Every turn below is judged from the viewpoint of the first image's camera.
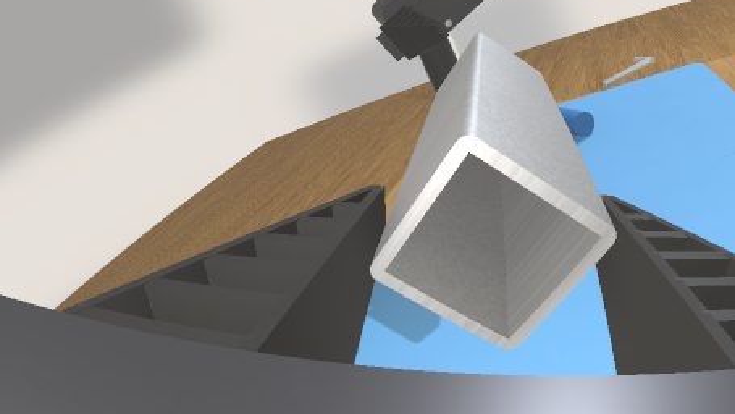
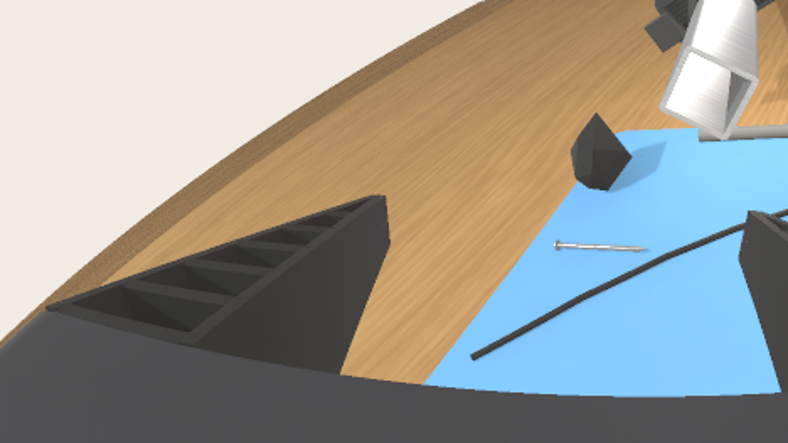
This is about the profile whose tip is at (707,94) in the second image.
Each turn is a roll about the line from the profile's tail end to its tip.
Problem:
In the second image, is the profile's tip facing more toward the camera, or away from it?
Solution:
toward

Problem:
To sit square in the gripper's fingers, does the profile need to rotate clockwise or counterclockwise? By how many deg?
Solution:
counterclockwise, 31.7 deg
